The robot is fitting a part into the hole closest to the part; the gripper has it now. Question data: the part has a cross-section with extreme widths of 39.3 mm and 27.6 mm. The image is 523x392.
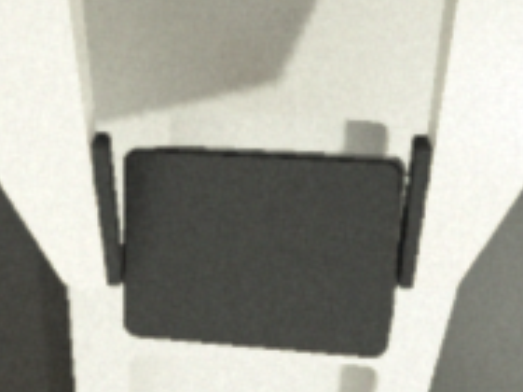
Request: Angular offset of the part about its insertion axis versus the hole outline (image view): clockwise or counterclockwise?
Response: counterclockwise

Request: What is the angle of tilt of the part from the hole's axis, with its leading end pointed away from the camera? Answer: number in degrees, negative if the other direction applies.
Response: 26

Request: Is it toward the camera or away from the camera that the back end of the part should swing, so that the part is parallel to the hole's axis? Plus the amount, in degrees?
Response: Away, 26 degrees

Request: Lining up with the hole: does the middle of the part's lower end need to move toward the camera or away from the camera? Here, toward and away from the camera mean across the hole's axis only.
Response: Away

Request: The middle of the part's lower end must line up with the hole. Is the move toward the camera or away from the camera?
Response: Away

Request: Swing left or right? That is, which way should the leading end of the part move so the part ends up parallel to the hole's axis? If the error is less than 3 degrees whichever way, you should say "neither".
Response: Left

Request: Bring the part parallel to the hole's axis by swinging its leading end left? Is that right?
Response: Yes

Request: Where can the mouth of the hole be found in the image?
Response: (274, 187)

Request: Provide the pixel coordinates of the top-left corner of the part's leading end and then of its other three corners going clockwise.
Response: (171, 148), (403, 159), (389, 322), (169, 304)

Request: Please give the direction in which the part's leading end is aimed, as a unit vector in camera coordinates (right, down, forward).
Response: [0.19, -0.25, 0.95]

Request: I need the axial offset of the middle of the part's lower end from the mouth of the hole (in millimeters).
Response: 25.6 mm

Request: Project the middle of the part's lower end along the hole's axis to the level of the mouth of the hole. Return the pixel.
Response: (275, 163)
